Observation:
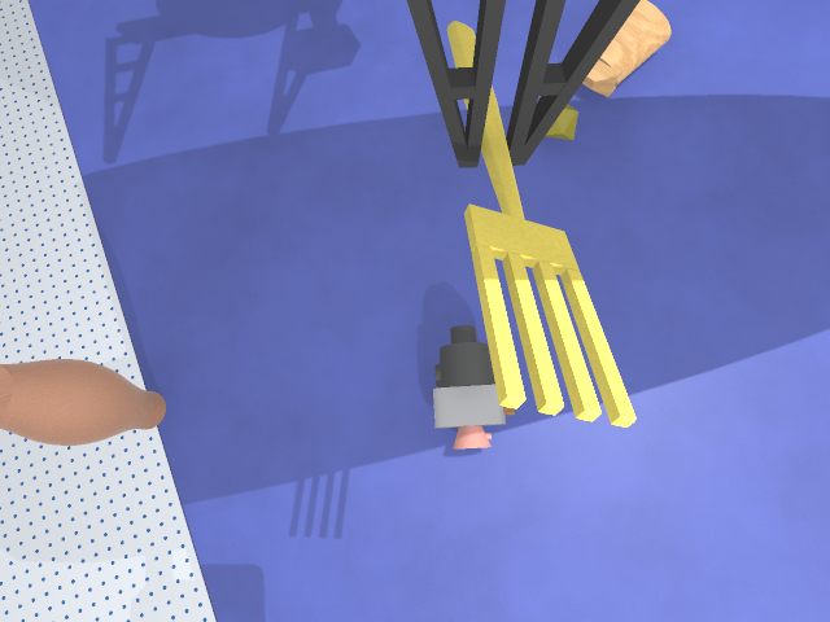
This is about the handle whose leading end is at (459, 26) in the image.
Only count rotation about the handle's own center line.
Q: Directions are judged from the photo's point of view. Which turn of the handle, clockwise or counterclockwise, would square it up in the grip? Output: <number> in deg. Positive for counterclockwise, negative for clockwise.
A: 22

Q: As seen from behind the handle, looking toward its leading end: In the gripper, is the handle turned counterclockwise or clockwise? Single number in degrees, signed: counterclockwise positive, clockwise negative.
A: -22

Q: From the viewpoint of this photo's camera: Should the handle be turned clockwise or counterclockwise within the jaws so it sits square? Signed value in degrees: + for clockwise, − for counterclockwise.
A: -22

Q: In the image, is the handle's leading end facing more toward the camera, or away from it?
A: Away
